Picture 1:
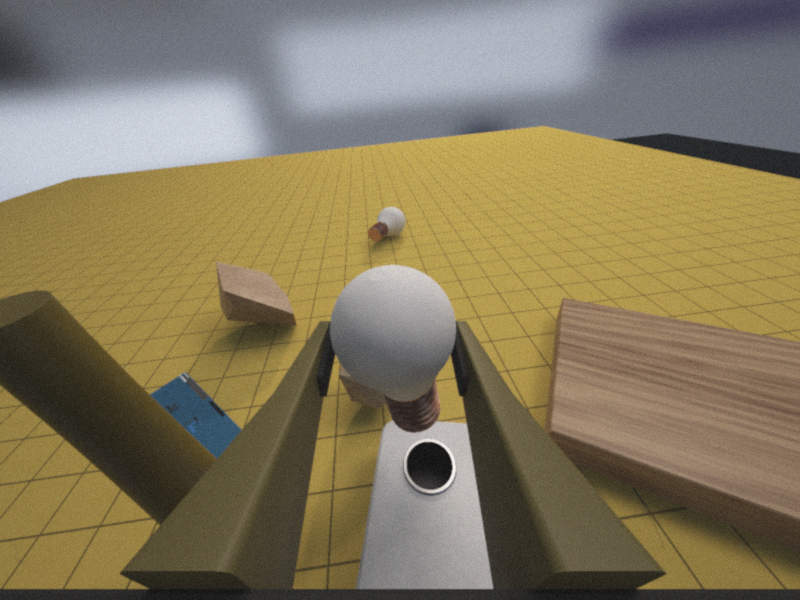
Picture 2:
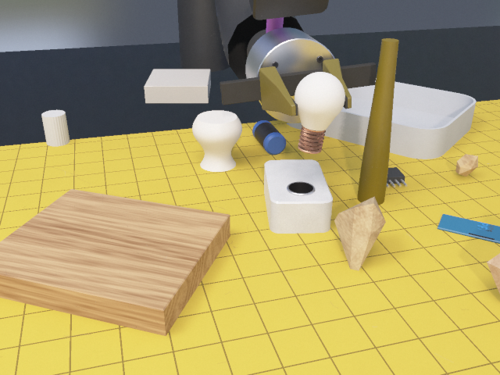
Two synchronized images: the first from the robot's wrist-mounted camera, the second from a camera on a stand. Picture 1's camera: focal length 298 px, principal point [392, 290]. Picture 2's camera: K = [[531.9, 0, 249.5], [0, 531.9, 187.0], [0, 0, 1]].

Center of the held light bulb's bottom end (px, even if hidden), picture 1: [415, 410]
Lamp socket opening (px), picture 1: [429, 464]
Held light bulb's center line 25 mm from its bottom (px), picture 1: [401, 358]
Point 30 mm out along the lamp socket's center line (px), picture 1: [427, 419]
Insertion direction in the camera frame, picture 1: [0.08, 0.82, 0.57]
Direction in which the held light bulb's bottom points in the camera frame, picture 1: [0.21, 0.81, 0.54]
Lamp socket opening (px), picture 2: [300, 187]
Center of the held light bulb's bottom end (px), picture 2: [309, 149]
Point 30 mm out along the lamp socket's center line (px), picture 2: [303, 148]
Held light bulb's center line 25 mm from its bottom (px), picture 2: [316, 114]
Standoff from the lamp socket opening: 0.0307 m
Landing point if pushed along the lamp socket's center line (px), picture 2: [307, 189]
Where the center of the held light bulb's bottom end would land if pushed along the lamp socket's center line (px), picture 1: [419, 456]

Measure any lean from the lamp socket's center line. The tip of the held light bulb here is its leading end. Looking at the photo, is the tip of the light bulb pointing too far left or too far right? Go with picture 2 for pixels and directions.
It's pointing too far left.

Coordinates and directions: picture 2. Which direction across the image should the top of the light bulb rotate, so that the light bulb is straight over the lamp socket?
Left

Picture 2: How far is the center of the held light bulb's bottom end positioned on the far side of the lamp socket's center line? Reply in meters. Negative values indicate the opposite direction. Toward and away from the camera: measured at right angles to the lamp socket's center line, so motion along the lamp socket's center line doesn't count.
-0.0018

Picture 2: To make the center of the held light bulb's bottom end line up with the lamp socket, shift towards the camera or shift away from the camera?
Away

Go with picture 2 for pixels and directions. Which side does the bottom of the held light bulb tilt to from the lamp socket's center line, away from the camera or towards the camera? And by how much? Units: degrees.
0.9° towards

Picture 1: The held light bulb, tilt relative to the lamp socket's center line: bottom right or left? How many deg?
7.1° right

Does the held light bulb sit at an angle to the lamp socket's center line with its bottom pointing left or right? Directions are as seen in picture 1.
Right
